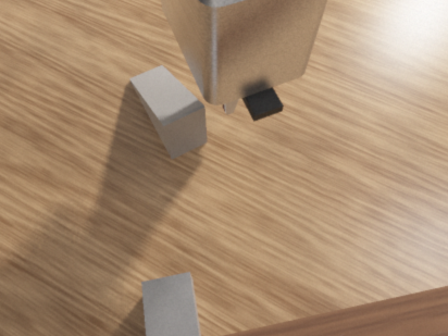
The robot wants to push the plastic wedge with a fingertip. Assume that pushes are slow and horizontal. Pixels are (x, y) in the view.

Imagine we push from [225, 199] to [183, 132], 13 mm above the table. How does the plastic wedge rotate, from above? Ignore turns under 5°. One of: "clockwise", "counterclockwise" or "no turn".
no turn

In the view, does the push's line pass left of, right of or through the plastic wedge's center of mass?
Through it

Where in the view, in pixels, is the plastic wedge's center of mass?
[170, 110]
